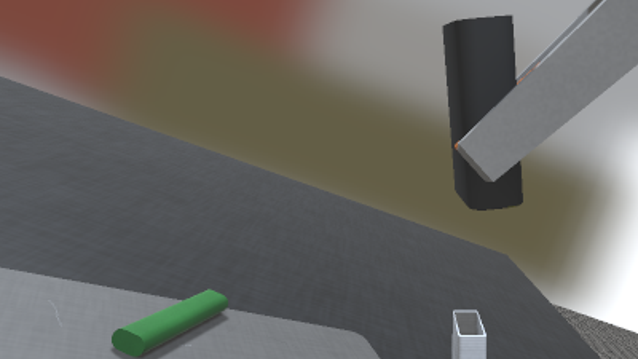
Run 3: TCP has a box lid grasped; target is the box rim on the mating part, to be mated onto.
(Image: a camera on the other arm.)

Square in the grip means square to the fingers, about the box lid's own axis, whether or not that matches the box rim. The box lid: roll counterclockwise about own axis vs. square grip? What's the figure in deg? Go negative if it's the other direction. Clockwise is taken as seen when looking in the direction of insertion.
7
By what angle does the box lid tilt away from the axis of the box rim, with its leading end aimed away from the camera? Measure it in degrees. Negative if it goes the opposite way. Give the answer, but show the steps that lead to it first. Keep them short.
If it were straight, the box lid would be seen about 83° from end-on
It's seen about 77° from end-on
Its back end leans 83 - 77 = 6° towards the camera, so its leading end points away from the camera
Answer: 6
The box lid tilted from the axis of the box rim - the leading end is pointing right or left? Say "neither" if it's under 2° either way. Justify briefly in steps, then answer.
Leading end at (487,197)
30 mm back along its center line: (476,44)
If it were straight, that would be at (488,45)
The difference has a component of 12.1 px left
At about 5.19 px/mm, that's 12.1 / 5.19 = 2.3 mm
Its back end leans asin(2.3 / 30) = 4° that way, so its leading end points right
Answer: right
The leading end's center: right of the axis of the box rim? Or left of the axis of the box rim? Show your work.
Leading end at (487,197), box rim at (468,322)
Gap along the axis ≈ 24.8 mm
Pushed straight on, it lands at (485,317)
Its miss has a component of 17.0 px right
Scale that way ≈ 4.99 px/mm
Offset = 17.0 / 4.99 = 3.4 mm
Answer: right
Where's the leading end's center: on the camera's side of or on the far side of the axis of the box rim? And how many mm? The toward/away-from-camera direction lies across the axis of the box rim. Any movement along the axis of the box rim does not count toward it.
3.8 mm to the far side
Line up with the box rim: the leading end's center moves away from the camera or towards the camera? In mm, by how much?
3.8 mm towards
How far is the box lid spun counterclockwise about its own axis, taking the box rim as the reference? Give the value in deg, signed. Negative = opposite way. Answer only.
5
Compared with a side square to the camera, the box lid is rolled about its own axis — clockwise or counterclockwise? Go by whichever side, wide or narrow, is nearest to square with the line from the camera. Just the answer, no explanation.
counterclockwise
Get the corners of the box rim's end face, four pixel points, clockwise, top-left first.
(452,310), (477,310), (486,336), (458,336)
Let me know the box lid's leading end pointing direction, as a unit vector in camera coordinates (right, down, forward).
[0.09, 0.98, 0.19]
